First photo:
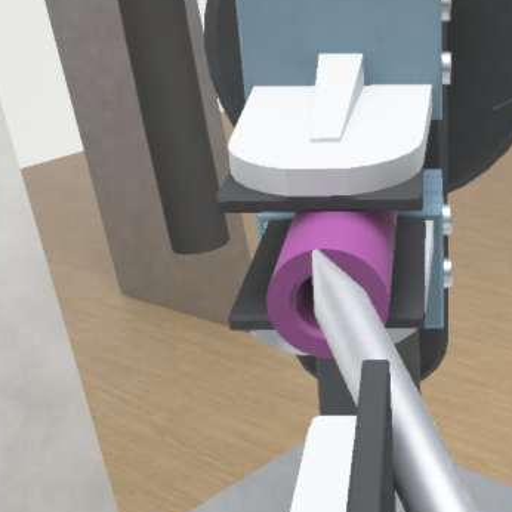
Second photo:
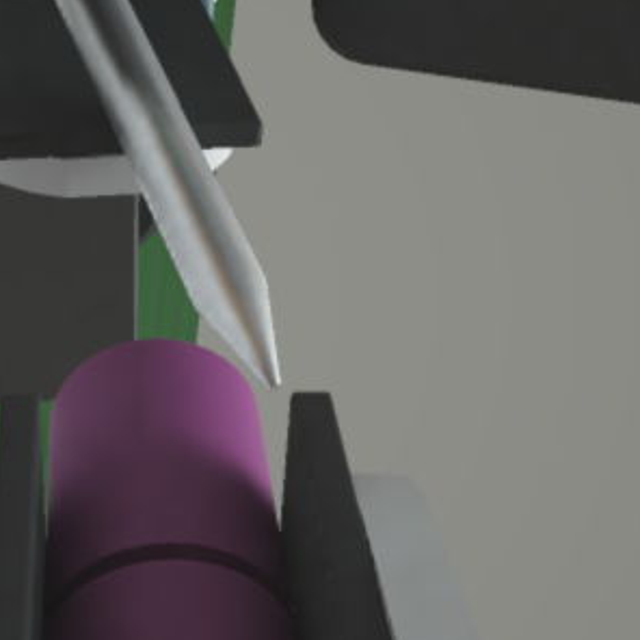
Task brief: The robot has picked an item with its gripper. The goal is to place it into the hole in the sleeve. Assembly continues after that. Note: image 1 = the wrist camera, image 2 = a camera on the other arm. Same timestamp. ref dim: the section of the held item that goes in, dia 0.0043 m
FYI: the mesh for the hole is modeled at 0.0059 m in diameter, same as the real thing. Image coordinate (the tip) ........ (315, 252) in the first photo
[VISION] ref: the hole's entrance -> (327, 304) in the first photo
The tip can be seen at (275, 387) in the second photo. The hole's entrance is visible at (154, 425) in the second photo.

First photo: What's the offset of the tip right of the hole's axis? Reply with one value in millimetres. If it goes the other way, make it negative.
-2.0
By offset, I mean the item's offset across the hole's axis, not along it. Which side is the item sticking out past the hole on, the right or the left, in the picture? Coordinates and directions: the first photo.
left
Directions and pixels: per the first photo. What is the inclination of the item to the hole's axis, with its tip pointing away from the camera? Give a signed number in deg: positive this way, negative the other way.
-13
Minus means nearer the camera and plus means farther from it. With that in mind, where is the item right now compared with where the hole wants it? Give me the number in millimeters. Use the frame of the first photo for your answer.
-6.3 mm
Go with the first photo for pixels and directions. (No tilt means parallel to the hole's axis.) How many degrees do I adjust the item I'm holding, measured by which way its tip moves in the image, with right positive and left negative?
27°
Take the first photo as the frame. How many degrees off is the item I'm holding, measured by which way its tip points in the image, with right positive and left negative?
-27°
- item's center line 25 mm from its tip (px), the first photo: (436, 498)
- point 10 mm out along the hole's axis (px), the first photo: (315, 362)
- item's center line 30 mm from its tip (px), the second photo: (96, 12)
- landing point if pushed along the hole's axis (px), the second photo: (283, 428)
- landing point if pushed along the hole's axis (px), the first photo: (320, 235)
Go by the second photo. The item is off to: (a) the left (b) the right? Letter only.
b
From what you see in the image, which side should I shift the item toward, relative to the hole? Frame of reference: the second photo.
The left
